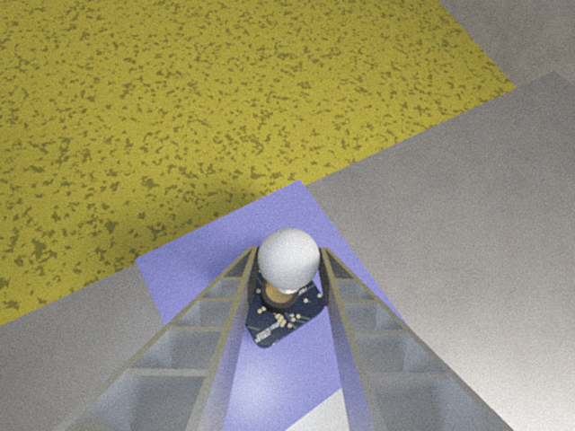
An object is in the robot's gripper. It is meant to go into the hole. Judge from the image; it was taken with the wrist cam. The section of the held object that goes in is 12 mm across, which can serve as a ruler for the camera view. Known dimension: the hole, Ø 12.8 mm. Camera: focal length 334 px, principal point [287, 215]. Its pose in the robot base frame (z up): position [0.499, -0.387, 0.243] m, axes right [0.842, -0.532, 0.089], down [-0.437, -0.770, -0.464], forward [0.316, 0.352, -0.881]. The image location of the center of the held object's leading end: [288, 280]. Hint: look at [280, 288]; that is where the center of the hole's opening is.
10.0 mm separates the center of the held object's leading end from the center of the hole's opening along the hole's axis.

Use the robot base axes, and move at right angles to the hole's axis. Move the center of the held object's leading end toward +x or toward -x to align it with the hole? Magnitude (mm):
-x, 2.6 mm

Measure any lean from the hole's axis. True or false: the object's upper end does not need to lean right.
false

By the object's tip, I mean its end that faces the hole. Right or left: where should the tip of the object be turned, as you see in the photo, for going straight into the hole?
left

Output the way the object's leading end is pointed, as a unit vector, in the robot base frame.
[0.07, -0.05, -1.00]

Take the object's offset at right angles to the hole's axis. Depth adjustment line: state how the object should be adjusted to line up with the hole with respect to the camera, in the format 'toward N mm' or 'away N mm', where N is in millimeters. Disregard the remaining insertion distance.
toward 1.3 mm

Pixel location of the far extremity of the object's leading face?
[291, 267]

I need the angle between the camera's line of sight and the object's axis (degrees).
17.3°

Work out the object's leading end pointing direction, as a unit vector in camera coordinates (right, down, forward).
[0.00, 0.47, 0.88]

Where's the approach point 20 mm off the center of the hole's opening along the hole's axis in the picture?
[283, 274]

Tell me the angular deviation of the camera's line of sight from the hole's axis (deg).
15.9°

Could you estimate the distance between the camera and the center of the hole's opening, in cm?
15.1 cm

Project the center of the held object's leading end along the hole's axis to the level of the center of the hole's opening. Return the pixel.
[286, 287]

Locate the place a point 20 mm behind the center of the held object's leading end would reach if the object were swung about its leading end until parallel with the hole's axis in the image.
[293, 264]

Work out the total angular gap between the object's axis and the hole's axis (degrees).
5.1°
